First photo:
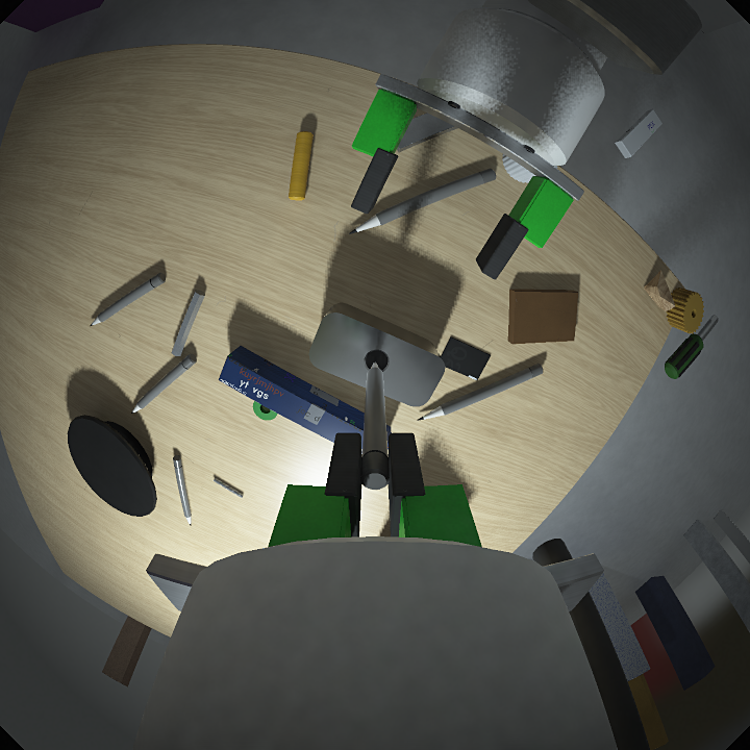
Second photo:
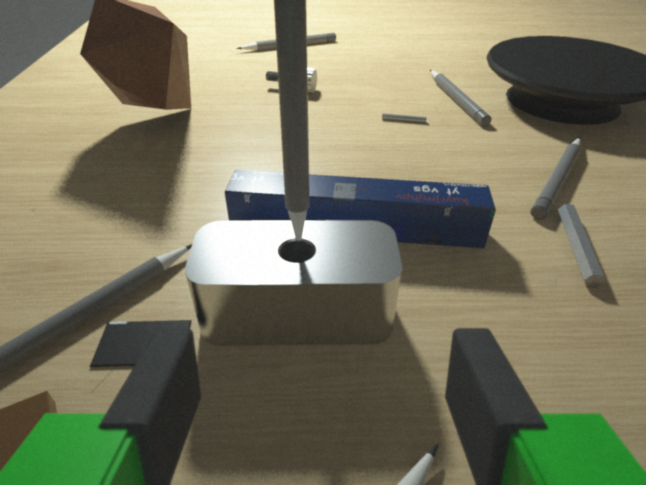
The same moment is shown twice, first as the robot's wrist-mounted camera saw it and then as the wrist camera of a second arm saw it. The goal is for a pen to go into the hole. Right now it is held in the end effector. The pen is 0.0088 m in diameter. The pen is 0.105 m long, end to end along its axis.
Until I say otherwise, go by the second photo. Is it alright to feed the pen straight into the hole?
Yes. It's lined up and straight, so guide it straight in.
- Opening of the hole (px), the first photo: [376, 361]
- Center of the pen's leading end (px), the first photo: [374, 361]
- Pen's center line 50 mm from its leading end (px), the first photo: [374, 399]
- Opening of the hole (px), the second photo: [296, 250]
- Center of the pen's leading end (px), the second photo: [299, 248]
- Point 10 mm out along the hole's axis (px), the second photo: [295, 229]
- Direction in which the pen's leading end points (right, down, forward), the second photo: [-0.01, 0.77, 0.64]
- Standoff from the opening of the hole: 0.1 mm
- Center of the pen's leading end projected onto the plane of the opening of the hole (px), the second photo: [299, 249]
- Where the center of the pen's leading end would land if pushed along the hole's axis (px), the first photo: [374, 361]
